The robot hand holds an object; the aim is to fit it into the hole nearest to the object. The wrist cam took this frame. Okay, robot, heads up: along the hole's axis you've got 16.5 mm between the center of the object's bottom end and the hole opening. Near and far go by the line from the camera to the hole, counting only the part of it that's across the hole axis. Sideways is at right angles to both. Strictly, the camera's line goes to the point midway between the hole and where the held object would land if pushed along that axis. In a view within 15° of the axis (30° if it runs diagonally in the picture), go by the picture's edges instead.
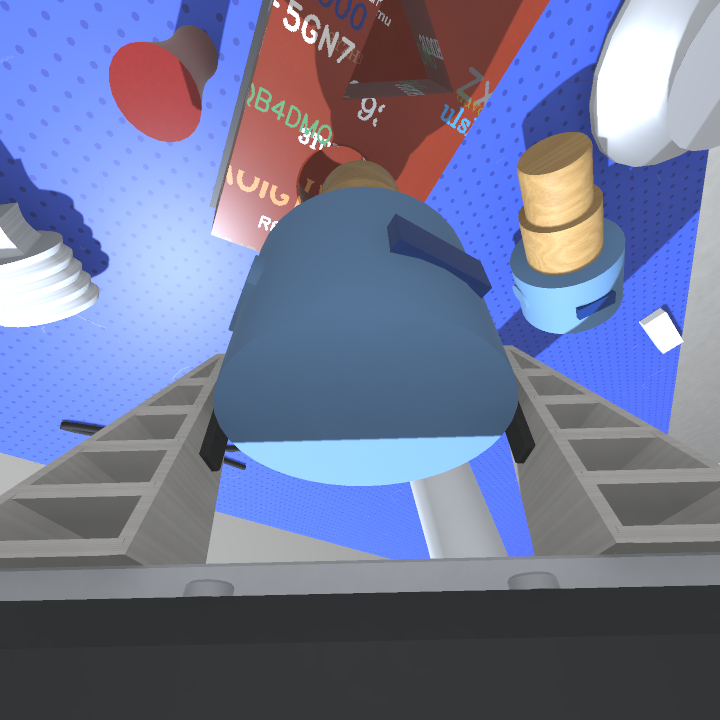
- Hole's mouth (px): (337, 189)
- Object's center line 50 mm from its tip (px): (361, 274)
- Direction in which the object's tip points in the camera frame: [-0.01, -0.73, 0.68]
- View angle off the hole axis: 22°
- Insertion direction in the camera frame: [-0.20, -0.71, 0.68]
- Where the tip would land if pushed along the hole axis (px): (352, 186)
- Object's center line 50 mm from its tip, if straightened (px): (392, 270)
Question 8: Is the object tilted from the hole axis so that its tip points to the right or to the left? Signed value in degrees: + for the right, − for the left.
10
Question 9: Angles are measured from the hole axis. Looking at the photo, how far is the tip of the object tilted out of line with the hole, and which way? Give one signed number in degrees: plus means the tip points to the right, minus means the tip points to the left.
10°
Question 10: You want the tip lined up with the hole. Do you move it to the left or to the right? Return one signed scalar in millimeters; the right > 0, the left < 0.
-6.3
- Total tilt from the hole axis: 10°
